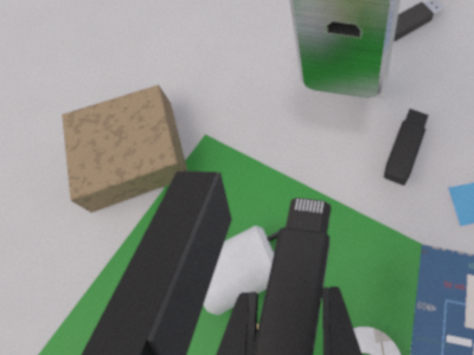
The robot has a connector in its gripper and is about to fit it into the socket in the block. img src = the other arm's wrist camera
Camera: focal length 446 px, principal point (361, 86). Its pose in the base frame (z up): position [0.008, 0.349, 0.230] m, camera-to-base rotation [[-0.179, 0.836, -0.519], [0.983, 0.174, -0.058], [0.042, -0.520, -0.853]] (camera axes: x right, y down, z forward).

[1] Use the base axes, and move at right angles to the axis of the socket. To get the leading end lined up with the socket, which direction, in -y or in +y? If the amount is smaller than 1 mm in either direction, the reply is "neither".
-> -y
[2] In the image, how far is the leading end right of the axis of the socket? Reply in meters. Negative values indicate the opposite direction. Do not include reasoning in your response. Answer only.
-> 0.001
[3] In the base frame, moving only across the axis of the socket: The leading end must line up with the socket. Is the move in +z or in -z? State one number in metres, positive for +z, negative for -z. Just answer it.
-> -0.002
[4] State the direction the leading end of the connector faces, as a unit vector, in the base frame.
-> [-1.00, -0.06, -0.04]
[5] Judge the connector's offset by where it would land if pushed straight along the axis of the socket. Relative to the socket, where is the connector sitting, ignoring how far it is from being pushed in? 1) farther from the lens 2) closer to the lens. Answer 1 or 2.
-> 2
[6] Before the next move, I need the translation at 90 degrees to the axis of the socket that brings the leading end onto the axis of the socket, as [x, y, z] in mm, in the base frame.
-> [0.1, -1.4, -1.6]
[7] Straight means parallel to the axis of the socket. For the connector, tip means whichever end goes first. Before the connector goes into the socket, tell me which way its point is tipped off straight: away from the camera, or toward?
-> Away
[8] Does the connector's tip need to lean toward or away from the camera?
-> It needs to lean toward the camera.
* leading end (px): (311, 202)
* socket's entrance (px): (343, 29)
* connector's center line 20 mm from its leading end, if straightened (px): (297, 267)
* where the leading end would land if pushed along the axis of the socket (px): (347, 27)
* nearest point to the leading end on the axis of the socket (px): (307, 203)
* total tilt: 3°
